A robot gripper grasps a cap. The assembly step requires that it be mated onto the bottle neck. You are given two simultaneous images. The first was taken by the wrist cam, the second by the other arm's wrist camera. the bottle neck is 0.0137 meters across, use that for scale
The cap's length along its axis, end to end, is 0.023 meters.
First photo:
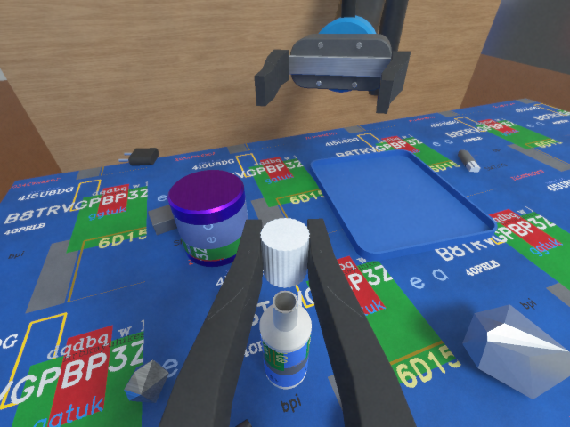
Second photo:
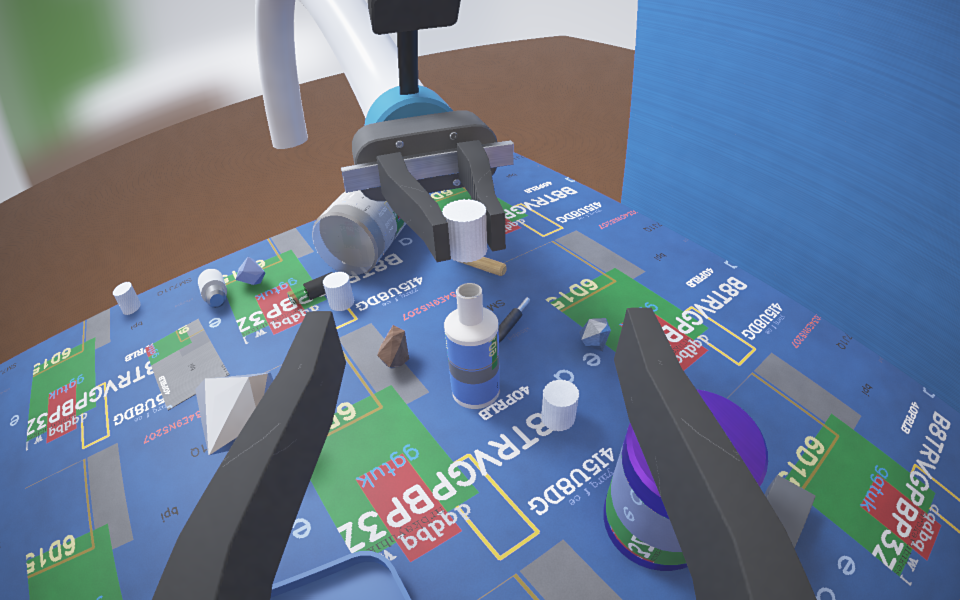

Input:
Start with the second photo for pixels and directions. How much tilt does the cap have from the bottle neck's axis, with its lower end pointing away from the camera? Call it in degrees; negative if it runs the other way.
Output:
2
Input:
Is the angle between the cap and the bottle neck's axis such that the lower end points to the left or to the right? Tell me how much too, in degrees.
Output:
0 degrees
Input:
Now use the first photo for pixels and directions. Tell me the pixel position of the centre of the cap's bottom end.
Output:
(285, 269)
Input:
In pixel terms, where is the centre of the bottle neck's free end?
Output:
(285, 301)
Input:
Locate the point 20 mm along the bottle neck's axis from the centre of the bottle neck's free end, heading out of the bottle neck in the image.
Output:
(285, 277)
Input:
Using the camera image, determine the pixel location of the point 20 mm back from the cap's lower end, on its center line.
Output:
(285, 238)
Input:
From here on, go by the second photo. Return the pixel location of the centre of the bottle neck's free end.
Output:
(469, 290)
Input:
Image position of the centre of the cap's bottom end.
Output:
(466, 250)
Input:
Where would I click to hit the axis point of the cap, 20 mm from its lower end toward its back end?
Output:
(464, 215)
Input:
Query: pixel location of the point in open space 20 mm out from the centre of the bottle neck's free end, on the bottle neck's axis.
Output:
(467, 259)
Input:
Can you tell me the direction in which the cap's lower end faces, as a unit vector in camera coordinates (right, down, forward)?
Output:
[0.03, 0.76, 0.65]
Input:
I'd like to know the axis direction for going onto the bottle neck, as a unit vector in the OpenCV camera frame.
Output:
[0.04, 0.78, 0.63]
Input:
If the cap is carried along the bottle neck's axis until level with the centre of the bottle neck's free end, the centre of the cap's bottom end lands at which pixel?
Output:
(469, 290)
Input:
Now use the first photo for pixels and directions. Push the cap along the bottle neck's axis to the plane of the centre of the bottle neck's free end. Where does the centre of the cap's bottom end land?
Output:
(285, 300)
